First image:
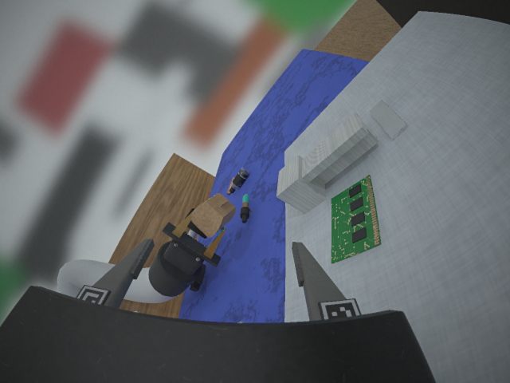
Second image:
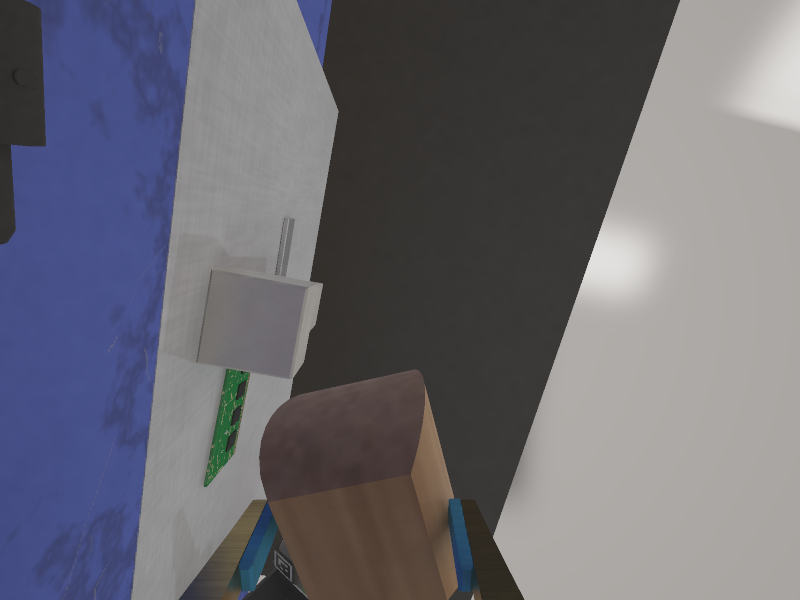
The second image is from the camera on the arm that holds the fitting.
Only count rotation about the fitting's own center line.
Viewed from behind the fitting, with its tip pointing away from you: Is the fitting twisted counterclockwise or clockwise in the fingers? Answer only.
Counterclockwise
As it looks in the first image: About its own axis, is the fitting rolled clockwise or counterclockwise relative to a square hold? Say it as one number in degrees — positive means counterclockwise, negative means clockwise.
-14
